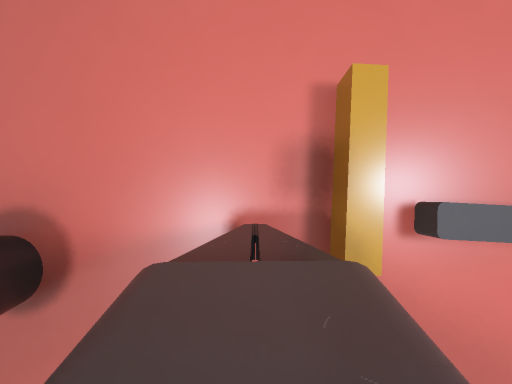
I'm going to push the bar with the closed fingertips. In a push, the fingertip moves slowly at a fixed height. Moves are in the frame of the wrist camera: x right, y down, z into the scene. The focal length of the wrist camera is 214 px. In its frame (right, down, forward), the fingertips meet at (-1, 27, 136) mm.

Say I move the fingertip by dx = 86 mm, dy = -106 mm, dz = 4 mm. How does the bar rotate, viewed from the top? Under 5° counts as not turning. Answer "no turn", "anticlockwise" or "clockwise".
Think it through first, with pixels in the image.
The push goes from (255, 235) to (386, 70).
In the image, it goes mostly up.
The center of mass is at (356, 170).
The push's line passes left of the center of mass.
Pushing up, left of the center of mass, turns it clockwise.
Answer: clockwise

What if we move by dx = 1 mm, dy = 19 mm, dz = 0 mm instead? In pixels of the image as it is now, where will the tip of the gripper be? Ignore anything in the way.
(256, 264)

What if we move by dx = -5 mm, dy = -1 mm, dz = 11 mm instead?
(247, 230)
